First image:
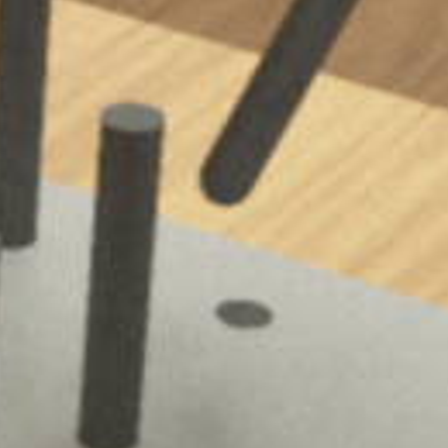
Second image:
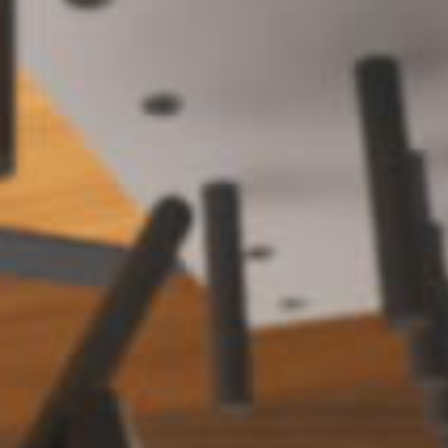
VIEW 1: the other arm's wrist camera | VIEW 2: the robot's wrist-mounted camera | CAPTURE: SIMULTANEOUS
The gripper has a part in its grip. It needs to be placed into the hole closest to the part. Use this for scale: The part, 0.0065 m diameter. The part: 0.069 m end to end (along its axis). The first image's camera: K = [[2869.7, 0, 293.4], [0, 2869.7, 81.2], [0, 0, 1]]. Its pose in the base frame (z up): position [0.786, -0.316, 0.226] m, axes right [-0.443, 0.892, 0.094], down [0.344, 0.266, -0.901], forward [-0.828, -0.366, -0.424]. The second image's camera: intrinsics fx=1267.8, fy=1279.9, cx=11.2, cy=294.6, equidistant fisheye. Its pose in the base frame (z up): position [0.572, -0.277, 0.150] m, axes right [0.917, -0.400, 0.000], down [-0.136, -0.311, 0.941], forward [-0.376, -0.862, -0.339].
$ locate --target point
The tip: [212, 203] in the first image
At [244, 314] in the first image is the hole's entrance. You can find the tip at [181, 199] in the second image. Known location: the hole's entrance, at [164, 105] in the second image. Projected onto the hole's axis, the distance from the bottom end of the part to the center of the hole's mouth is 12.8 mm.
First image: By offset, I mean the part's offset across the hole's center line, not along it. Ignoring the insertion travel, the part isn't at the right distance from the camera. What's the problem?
It's too far from the camera.

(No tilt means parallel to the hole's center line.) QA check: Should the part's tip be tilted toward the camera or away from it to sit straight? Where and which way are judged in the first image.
The tip should be tilted 17.5° away from the camera.

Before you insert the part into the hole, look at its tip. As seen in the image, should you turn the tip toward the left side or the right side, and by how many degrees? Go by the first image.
The right side, 23.4 degrees

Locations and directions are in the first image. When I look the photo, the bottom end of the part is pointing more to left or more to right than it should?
left

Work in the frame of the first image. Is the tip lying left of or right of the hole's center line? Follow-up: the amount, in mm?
4.7 mm left

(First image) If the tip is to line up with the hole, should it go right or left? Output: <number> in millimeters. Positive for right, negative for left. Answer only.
4.7
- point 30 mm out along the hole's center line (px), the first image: [267, 75]
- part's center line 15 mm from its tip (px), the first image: [277, 87]
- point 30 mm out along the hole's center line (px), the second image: [174, 303]
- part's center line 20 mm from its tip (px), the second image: [119, 313]
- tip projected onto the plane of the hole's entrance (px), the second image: [177, 119]
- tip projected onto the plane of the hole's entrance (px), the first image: [203, 302]

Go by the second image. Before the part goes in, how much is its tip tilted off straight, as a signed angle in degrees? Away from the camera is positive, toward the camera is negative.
+8.0°

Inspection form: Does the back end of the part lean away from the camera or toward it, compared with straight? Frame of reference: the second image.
The back end leans 8.0° toward the camera.
